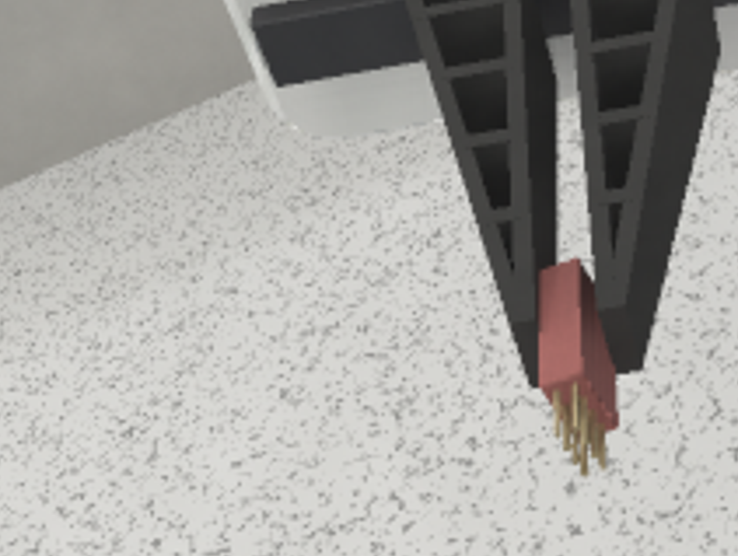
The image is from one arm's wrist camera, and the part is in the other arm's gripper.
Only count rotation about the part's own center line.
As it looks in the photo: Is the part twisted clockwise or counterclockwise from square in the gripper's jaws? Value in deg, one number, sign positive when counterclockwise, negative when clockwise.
14
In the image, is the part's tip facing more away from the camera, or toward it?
toward
